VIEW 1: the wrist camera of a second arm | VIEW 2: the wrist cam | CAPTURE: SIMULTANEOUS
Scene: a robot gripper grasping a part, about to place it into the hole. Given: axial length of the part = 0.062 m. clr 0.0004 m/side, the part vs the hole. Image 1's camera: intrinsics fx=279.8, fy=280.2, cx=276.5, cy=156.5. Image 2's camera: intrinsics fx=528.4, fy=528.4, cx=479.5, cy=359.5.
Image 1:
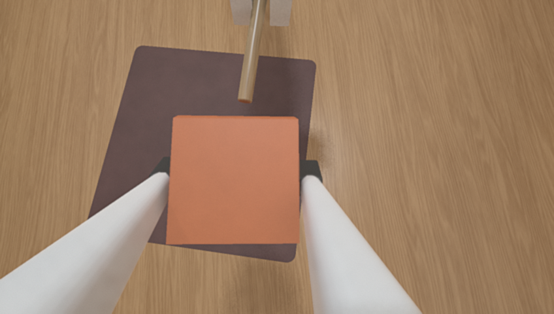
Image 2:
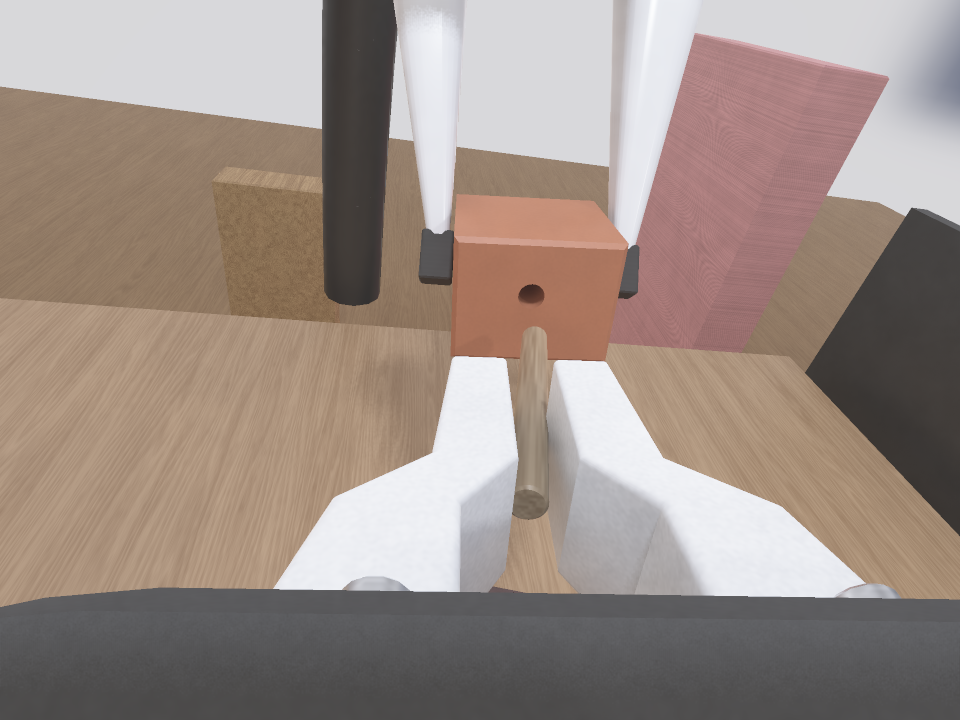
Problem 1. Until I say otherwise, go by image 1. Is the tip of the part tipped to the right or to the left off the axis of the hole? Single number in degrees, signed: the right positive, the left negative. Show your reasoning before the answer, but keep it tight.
Tip at (244, 101)
30 mm back along its center line: (254, 34)
If it were straight, that would be at (245, 36)
The difference has a component of 8.8 px to the right
At about 2.29 px/mm, that's 8.8 / 2.29 = 3.8 mm
Its back end leans asin(3.8 / 30) = 7° that way, so its tip points to the left
Answer: -7
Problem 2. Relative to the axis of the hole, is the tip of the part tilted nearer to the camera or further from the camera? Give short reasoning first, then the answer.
Tip at (244, 101)
30 mm back along its center line: (254, 34)
If it were straight, that would be at (245, 36)
The difference has a component of 4.2 px nearer to the camera
At about 1.3 px/mm, that's 4.2 / 1.3 = 3.2 mm
Its back end leans asin(3.2 / 30) = 6° that way, so its tip points further from the camera
Answer: Further
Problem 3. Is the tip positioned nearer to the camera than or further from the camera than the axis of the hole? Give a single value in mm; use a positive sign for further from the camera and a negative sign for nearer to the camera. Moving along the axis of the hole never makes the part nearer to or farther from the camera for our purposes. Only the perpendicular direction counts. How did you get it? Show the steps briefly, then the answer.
Image 1: tip at (244, 101), hole at (243, 125)
Image 2: tip at (534, 337), hole at (531, 296)
Let g be the gap along the axis, d the offset away from image 1's camera, and s the offset to the right in image 1
s ≈ 0.4 mm
In image 1 it looks 10.3 mm out along the axis: 0.97 g - 0.25 d = 10.3
In image 2 it looks 9.8 mm out along the axis: 0.42 g + 0.88 d - 0.23 s = 9.8
Solving: g = 12.0 mm, d = 5.5 mm
Answer: 5.5
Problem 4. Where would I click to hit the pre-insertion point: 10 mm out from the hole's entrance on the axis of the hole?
(243, 102)
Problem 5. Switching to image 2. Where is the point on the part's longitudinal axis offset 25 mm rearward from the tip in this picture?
(532, 384)
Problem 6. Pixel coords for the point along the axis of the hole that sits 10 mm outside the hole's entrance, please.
(535, 313)
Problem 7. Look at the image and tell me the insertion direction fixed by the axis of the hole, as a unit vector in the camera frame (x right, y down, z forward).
[-0.02, -0.51, 0.86]
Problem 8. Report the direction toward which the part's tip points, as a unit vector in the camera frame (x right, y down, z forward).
[0.11, -0.42, 0.90]
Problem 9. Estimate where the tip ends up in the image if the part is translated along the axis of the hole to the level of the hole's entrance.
(529, 315)
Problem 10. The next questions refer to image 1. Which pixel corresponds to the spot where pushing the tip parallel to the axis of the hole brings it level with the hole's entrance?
(244, 129)
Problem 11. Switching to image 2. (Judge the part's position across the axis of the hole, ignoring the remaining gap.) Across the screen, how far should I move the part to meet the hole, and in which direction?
1.7 mm to the right
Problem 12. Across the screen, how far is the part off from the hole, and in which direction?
1.7 mm to the left
